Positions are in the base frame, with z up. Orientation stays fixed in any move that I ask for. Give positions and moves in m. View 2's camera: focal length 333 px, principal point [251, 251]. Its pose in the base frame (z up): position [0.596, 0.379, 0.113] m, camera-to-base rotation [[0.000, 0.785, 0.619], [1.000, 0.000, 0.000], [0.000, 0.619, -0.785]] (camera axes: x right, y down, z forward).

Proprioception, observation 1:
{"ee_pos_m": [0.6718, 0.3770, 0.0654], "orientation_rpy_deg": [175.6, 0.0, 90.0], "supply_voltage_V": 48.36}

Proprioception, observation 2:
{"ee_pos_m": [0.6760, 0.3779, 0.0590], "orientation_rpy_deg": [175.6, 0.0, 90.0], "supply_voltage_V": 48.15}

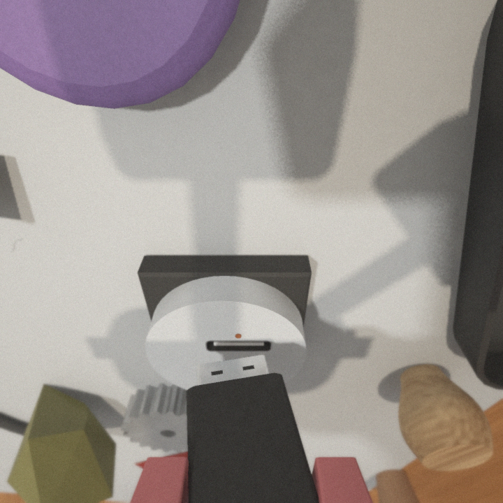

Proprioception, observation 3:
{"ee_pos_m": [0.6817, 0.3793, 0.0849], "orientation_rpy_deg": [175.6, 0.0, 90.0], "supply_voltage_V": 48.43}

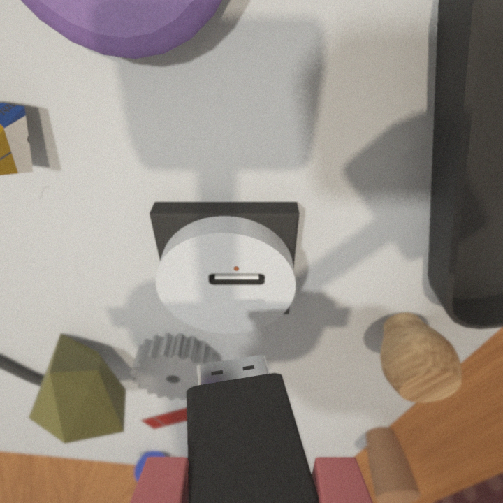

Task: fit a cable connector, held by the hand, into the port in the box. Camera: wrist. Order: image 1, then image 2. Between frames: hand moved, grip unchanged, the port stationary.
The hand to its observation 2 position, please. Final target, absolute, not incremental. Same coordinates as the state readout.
[0.6760, 0.3779, 0.0590]
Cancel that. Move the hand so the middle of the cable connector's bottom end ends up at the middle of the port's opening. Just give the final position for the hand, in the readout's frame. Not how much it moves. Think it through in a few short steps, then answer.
Now at [0.6817, 0.3793, 0.0849]
Move by [-0.0018, 0.0004, -0.0351]
x: 0.6817 - 0.0018 = 0.6799
y: 0.3793 + 0.0004 = 0.3797
z: 0.0849 - 0.0351 = 0.0498
So: [0.6799, 0.3797, 0.0498]
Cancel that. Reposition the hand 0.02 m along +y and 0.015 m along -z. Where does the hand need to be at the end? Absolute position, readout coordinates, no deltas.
[0.6817, 0.3993, 0.0699]
